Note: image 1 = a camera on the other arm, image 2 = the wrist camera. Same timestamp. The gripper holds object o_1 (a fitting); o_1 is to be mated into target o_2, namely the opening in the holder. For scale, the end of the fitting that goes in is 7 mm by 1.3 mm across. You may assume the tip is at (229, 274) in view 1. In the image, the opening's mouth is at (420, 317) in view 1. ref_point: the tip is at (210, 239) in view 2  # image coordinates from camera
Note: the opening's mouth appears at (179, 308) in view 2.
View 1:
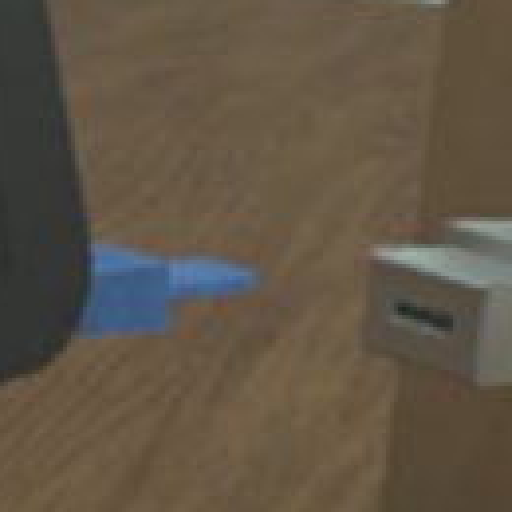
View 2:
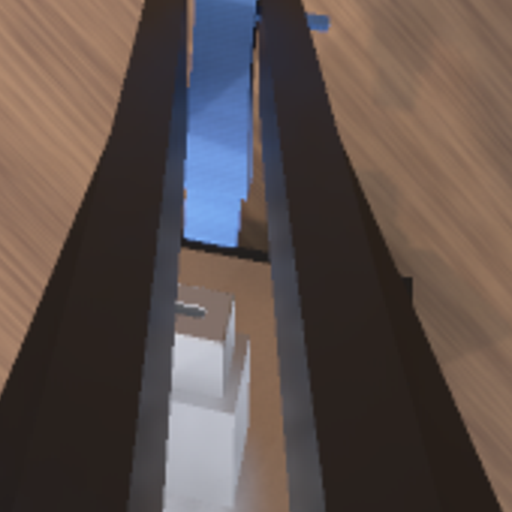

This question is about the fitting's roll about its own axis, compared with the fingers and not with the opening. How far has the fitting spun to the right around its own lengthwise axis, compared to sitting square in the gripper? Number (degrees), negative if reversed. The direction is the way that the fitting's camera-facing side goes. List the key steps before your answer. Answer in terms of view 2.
Across its tip, its midline runs from (184, 234) to (237, 244)
Square in the fingers, that would run from (184, 237) to (237, 241)
So it's rolled about 10° to the left
Answer: -10

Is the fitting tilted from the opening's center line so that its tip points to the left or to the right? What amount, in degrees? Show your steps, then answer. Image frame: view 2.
Tip at (210, 239)
30 mm back along its center line: (224, 41)
If it were straight, that would be at (211, 51)
The difference has a component of 14.1 px to the right
At about 8.36 px/mm, that's 14.1 / 8.36 = 1.7 mm
Its tail end leans asin(1.7 / 30) = 3° that way, so its tip points to the left
Answer: Left, 3°

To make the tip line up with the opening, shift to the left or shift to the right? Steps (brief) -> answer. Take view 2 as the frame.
Tip at (210, 239), opening at (179, 308)
Gap along the axis ≈ 17.8 mm
Pushed straight in, it lands at (210, 335)
Its miss has a component of 30.7 px to the right
Scale that way ≈ 7.13 px/mm
Offset = 30.7 / 7.13 = 4.3 mm
Answer: Left

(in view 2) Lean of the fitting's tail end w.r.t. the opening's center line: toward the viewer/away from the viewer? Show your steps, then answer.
If it were straight, the fitting would be seen about 43° from end-on
It's seen about 47° from end-on
Its tail end leans 47 - 43 = 4° away from the viewer, so its tip points toward the viewer
Answer: Away

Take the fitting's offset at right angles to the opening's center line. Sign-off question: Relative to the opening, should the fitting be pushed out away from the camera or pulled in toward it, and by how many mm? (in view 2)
Out away from the camera, 4.3 mm

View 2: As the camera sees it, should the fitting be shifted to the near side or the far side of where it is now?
the far side

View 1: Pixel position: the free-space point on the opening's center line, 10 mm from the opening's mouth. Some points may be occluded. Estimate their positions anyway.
(336, 321)

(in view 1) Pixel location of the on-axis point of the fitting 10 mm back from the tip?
(129, 286)

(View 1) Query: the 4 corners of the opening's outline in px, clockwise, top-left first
(392, 299), (451, 317), (449, 335), (390, 316)

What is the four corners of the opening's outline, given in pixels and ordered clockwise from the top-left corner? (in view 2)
(156, 298), (205, 308), (203, 318), (153, 308)

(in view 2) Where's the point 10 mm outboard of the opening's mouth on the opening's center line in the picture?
(178, 256)

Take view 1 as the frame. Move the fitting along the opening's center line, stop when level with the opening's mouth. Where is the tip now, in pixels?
(383, 268)
